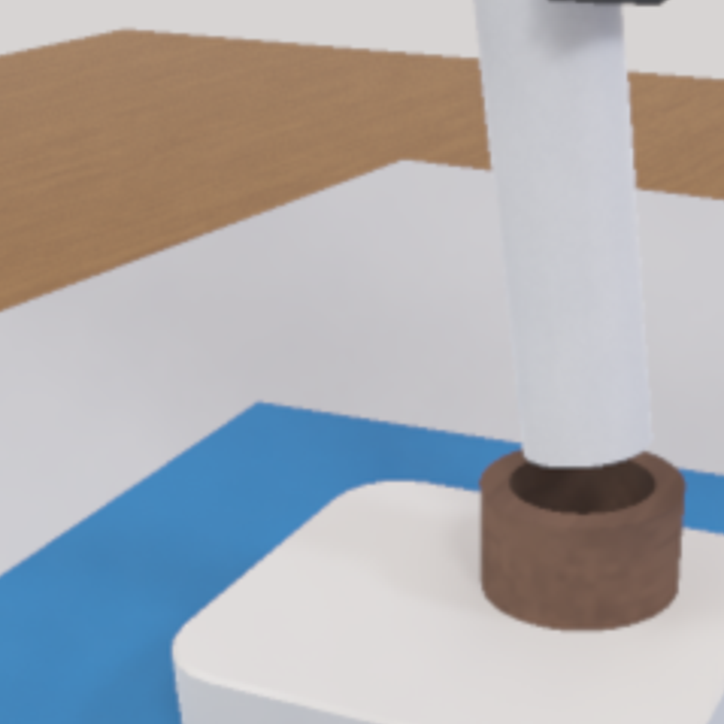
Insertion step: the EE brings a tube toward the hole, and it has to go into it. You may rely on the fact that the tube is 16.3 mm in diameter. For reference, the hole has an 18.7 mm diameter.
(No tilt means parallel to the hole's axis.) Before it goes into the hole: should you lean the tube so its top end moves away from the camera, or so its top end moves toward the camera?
toward
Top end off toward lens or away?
away
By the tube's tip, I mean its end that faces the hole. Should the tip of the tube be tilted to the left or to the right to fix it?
The tip should be tilted to the left.
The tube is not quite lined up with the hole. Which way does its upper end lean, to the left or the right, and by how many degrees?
To the left, 6.5°
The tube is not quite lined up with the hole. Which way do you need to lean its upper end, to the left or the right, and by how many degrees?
To the right, 6.5°
